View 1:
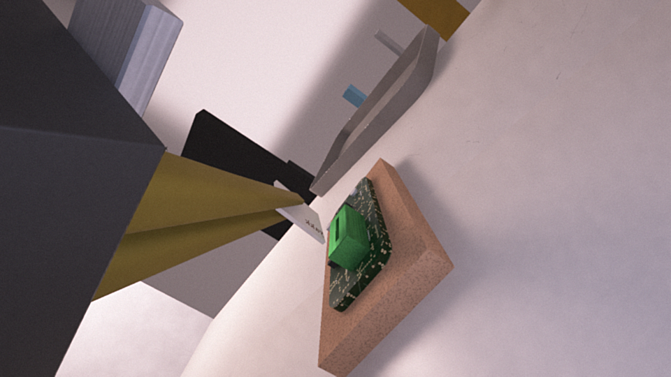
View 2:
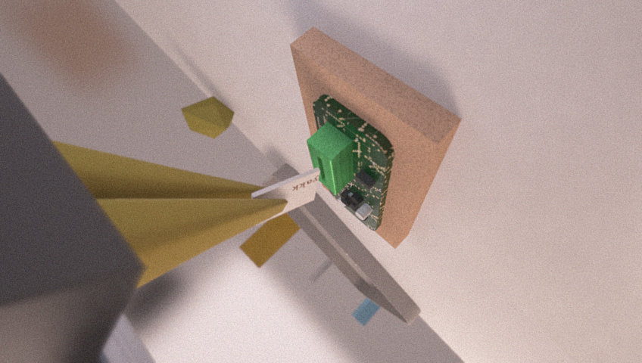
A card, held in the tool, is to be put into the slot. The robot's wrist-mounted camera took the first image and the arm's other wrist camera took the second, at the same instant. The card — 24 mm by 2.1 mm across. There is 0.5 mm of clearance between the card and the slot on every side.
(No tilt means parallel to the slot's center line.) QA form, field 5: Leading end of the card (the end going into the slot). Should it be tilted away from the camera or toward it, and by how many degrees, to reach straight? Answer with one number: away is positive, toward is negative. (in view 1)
-21°
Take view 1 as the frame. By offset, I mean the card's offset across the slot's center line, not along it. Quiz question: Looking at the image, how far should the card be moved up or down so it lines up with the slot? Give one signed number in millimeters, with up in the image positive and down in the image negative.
+4.8 mm
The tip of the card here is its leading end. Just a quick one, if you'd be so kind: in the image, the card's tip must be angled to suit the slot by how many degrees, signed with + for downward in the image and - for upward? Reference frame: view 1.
-5°
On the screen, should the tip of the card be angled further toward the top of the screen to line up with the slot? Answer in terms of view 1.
Yes
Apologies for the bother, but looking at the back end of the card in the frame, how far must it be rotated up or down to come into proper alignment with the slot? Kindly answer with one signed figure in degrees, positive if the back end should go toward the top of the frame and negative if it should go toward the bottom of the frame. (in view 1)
-5°
